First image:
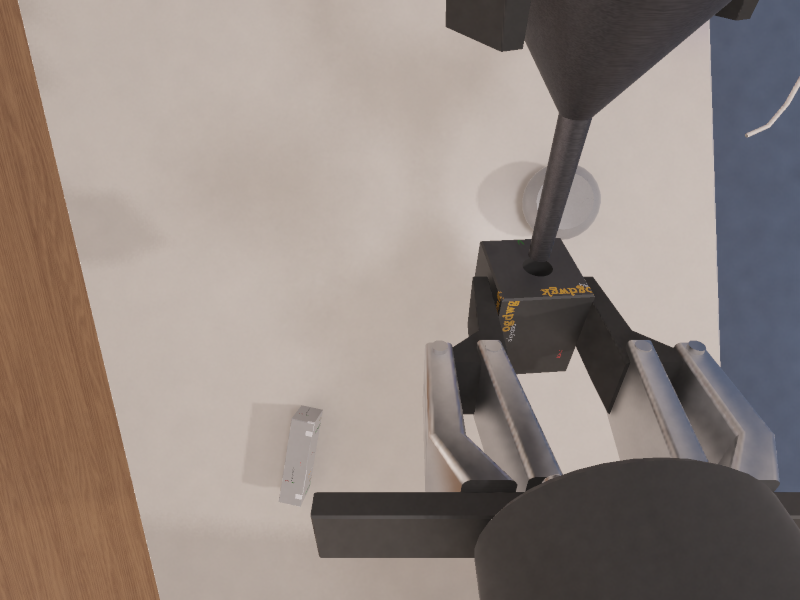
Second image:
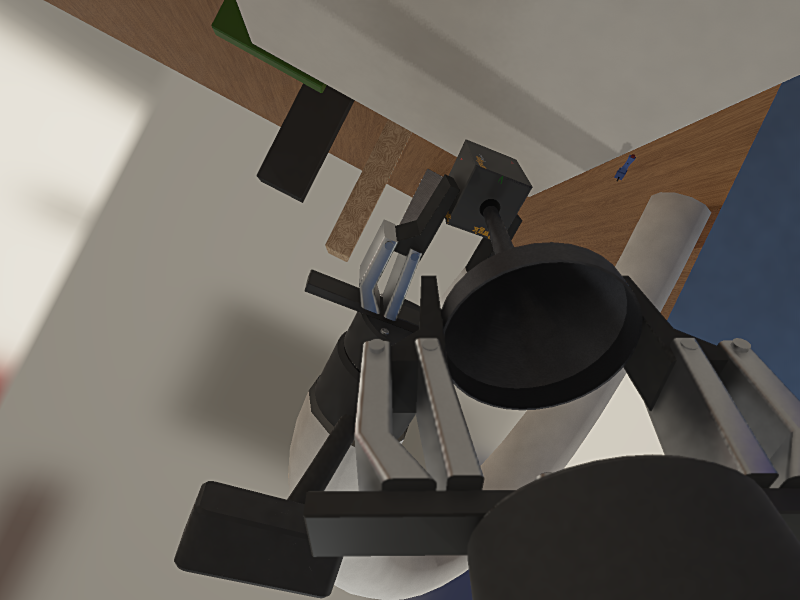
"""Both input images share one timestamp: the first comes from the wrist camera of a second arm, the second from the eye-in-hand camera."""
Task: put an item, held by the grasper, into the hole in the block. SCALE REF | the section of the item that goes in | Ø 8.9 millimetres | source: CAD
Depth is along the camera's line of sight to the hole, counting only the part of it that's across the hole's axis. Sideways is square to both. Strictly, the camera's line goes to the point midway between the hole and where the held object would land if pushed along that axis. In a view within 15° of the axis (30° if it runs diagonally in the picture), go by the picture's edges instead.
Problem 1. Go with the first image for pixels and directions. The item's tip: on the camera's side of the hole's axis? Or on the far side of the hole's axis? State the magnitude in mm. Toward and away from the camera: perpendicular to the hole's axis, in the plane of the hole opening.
0 mm
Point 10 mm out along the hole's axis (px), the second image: [493, 217]
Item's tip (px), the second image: [490, 212]
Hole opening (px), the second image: [489, 208]
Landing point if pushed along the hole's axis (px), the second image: [488, 208]
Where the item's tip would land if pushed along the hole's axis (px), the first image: [535, 267]
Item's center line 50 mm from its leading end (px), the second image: [510, 267]
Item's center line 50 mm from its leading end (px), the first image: [577, 106]
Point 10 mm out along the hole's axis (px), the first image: [543, 243]
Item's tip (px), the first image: [538, 255]
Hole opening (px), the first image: [537, 267]
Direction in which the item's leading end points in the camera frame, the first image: [-0.01, 0.74, 0.68]
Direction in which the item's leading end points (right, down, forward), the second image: [-0.01, -0.59, 0.81]
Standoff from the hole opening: 5 mm

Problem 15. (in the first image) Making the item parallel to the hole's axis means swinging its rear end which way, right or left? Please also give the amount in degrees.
0°
